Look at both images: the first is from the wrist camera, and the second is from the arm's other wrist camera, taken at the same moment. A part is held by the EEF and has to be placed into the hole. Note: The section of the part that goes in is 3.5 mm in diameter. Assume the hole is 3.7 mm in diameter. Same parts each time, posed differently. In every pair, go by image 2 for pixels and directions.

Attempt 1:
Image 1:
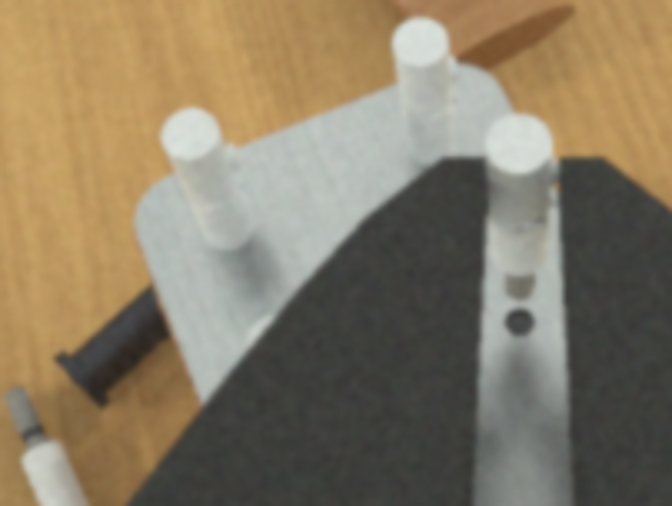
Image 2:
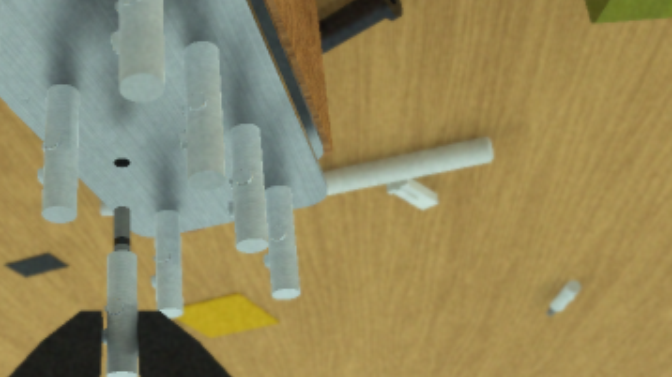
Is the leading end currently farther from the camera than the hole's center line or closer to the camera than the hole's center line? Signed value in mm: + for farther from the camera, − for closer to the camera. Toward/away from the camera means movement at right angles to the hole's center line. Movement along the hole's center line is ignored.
0

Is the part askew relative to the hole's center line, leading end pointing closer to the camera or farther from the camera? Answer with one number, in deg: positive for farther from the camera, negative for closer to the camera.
0
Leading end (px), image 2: (122, 210)
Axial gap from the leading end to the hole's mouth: 12 mm

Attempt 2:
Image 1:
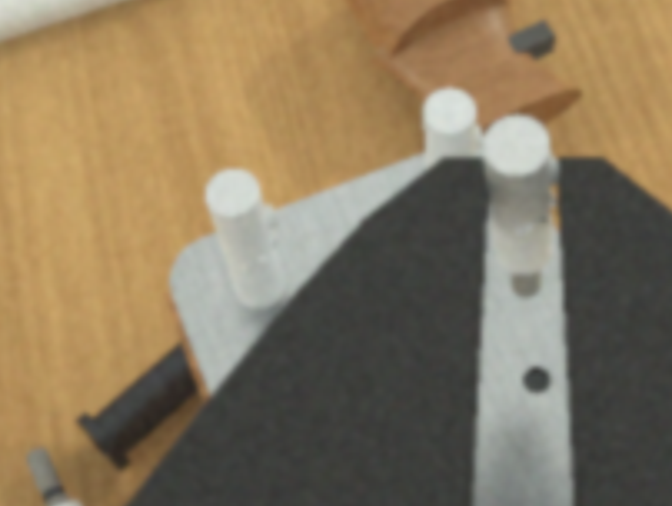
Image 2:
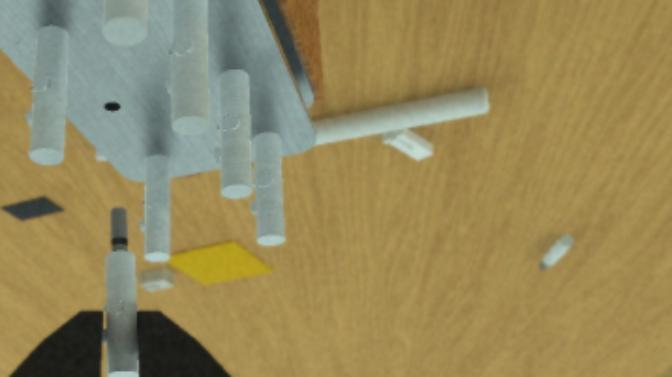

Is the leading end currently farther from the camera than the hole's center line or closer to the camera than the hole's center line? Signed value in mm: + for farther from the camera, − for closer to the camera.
2

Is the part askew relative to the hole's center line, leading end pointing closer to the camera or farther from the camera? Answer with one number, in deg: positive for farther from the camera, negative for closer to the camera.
5
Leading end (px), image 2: (118, 210)
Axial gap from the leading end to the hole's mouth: 24 mm
